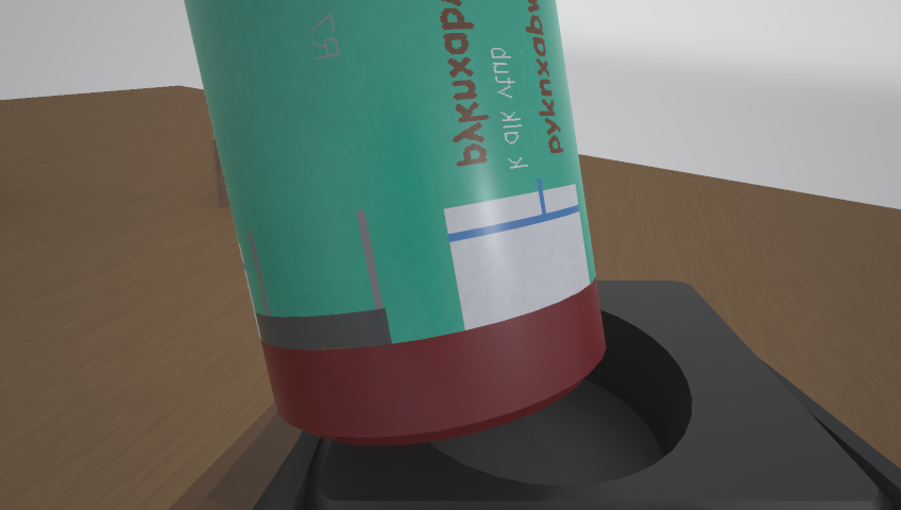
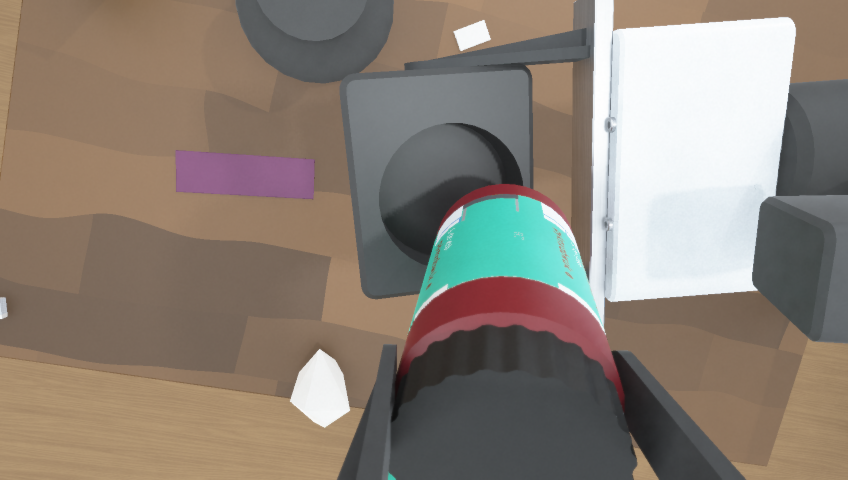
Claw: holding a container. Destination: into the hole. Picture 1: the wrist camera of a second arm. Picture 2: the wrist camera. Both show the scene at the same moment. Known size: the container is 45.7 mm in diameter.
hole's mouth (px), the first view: (534, 365)
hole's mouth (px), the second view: (453, 198)
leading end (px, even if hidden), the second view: (503, 245)
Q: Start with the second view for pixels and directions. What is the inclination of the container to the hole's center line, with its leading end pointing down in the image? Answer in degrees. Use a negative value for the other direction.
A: -11
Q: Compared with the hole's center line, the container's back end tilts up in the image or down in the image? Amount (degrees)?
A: down, 11°
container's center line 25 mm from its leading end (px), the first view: (411, 198)
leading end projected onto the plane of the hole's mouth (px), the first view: (443, 424)
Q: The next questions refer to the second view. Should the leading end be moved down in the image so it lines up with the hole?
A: no
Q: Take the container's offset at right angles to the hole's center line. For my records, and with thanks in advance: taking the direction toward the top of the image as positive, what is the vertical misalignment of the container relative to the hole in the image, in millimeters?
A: -15.0 mm
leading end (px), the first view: (443, 370)
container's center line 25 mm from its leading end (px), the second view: (503, 283)
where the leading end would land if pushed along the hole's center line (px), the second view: (494, 238)
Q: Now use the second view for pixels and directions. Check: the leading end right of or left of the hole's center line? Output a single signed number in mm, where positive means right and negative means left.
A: 15.6
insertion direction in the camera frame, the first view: [0.00, 0.91, 0.42]
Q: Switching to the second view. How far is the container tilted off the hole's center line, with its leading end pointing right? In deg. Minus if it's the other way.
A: 17
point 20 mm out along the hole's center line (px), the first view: (543, 264)
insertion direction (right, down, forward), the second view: [-0.15, -0.25, 0.96]
